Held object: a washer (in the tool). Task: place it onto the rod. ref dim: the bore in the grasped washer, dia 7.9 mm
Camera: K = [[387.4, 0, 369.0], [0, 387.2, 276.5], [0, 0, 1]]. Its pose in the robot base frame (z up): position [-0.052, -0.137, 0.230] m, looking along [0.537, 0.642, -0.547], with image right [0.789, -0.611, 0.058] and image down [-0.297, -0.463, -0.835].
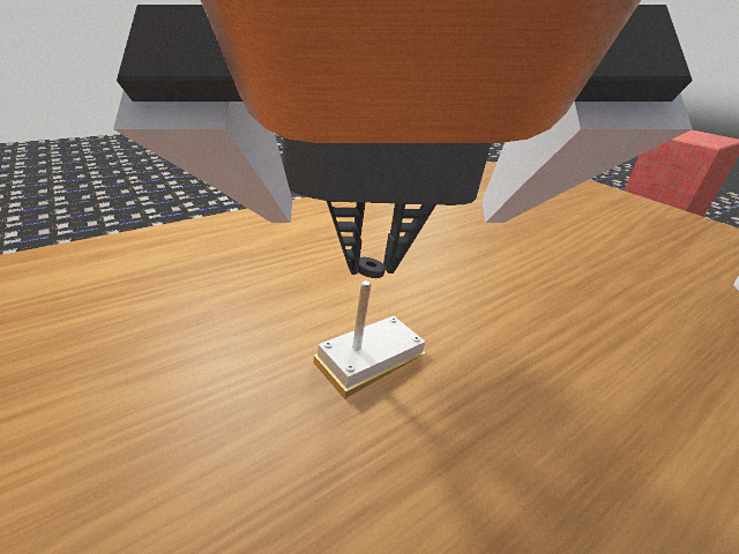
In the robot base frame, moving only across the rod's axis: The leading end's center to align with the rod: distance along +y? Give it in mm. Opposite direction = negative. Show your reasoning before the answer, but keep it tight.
Move right ≈ -0.8 mm, along [0.74, -0.67, -0.07]
Move farther from the camera ≈ 0.6 mm, along [0.67, 0.74, -0.06]
y: -0.8 × -0.67 + 0.6 × 0.74 = 1.0 mm
Final answer: +1.0
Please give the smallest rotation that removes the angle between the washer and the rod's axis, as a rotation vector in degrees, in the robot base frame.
[-2, -8, 0]
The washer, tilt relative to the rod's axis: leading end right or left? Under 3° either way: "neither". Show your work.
Leading end at (369, 270)
10 mm back along its center line: (373, 258)
If it were straight, that would be at (371, 258)
The difference has a component of 1.9 px right
At about 1.48 px/mm, that's 1.9 / 1.48 = 1.3 mm
Its rear end leans asin(1.3 / 10) = 7° that way, so its leading end points left
Final answer: Left
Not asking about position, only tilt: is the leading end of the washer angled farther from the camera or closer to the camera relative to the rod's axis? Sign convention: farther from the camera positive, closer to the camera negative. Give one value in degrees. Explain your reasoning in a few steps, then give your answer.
Leading end at (369, 270)
10 mm back along its center line: (373, 258)
If it were straight, that would be at (371, 258)
The difference has a component of 0.4 px farther from the camera
At about 0.67 px/mm, that's 0.4 / 0.67 = 0.6 mm
Its rear end leans asin(0.6 / 10) = 3° that way, so its leading end points closer to the camera
Final answer: -3
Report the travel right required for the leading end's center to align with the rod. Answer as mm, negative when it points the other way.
-0.8
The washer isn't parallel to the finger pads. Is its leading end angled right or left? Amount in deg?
Can't tell exactly from this view: probably between 27° left and 10° right. A closer look or another angle would help.
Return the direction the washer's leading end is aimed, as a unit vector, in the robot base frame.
[-0.23, 0.04, -0.97]
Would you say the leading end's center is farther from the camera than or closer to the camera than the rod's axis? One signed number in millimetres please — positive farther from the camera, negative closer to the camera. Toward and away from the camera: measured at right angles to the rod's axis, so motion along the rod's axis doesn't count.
-0.6
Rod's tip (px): (366, 282)
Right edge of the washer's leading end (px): (383, 274)
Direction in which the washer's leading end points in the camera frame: [-0.26, 0.86, 0.43]
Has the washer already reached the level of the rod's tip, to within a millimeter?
No
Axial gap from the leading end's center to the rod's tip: 10.3 mm
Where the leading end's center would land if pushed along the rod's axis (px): (367, 283)
